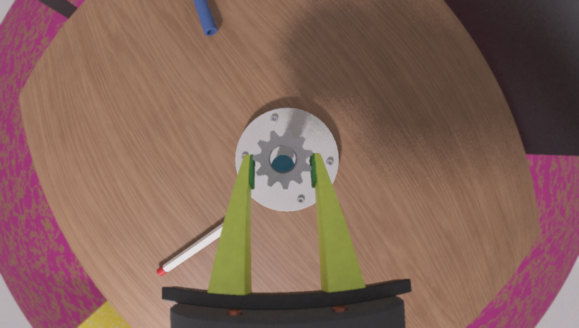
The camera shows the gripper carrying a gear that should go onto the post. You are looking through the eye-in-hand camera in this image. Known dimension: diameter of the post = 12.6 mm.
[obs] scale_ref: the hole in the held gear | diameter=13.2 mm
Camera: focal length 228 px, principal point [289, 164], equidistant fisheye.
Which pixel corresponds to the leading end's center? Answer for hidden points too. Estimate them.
[282, 158]
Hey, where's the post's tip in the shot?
[282, 166]
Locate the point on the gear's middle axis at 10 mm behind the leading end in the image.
[282, 159]
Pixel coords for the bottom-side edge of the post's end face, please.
[282, 178]
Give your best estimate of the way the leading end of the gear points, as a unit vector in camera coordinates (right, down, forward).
[-0.03, -0.05, 1.00]
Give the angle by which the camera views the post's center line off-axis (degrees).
3°
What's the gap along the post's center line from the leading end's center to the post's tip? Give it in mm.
Hard to tell from nearly end-on: roughly 0 to 8 mm. A side view would settle it.
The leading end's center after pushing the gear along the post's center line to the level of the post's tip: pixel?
[282, 158]
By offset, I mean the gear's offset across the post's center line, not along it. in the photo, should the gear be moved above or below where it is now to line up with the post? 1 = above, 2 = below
2
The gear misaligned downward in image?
No
